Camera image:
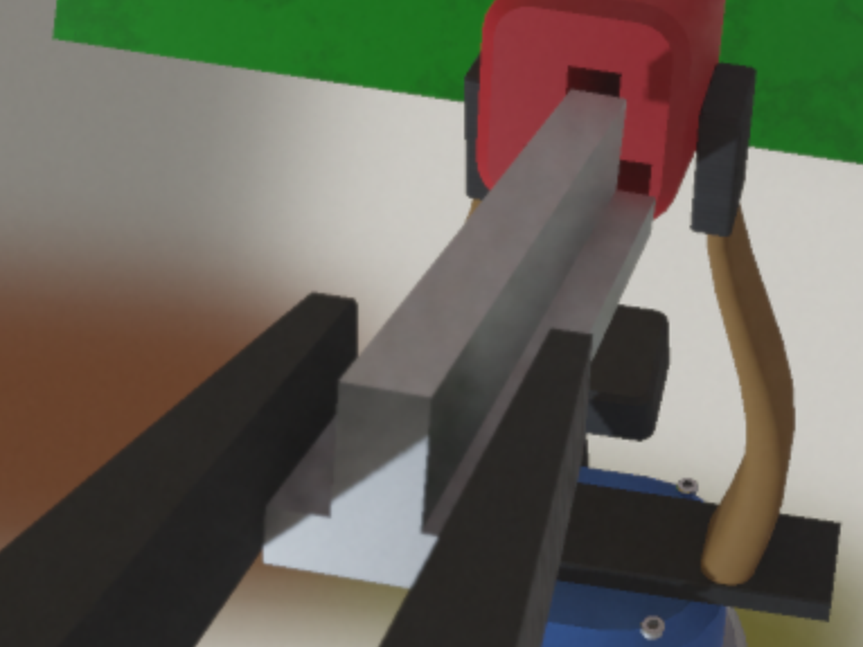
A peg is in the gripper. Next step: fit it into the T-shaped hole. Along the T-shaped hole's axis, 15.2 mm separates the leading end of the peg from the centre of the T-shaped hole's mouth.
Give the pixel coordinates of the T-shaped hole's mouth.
(589, 131)

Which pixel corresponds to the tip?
(591, 159)

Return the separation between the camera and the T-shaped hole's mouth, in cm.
23.7 cm

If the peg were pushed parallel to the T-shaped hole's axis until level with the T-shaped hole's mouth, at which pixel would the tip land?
(613, 124)

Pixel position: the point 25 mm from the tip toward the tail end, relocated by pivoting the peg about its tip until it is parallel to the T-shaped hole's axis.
(549, 228)

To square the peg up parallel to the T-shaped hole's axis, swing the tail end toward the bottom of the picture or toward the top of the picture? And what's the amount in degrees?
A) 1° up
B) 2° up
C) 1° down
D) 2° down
D

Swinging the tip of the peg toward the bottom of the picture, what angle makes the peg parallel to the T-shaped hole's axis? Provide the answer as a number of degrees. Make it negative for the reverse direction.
-2

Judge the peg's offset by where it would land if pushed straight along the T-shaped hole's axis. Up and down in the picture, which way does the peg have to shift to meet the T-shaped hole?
Down

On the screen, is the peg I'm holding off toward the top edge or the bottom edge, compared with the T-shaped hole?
top

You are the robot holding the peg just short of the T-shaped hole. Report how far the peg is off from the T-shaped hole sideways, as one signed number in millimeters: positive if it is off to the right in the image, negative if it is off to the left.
+3.7 mm
